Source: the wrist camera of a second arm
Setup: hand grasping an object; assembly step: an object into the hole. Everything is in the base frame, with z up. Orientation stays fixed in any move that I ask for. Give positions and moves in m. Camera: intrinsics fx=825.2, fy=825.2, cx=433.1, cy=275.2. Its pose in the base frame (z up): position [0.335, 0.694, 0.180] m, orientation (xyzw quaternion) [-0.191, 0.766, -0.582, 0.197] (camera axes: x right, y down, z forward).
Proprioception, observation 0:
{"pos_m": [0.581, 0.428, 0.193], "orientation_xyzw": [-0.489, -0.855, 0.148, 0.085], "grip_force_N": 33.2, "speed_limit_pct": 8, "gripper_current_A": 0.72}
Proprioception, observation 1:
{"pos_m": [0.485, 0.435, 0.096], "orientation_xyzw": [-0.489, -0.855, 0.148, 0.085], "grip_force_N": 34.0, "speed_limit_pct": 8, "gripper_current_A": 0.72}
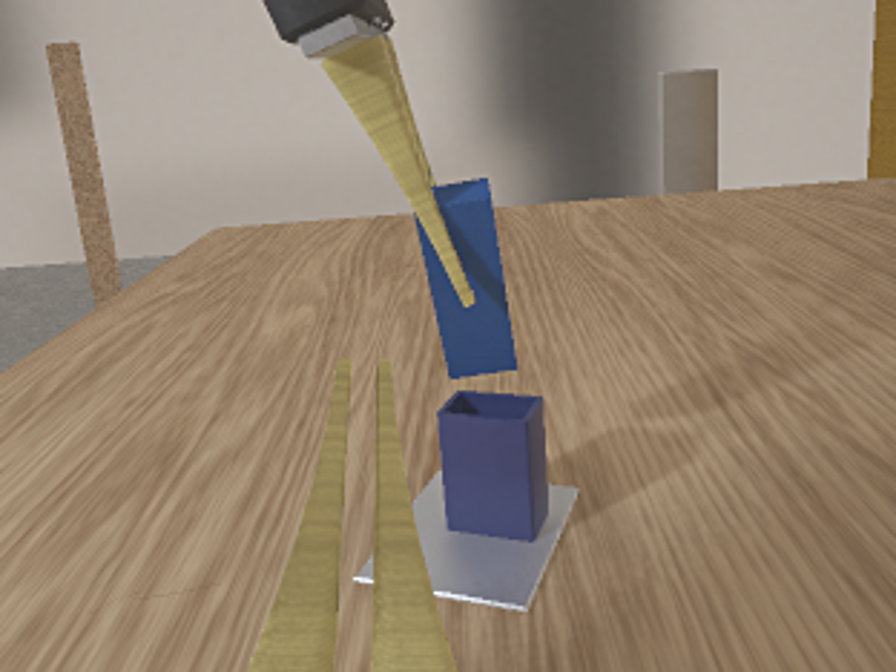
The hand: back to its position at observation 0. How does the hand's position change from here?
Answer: [0.096, -0.007, 0.097]
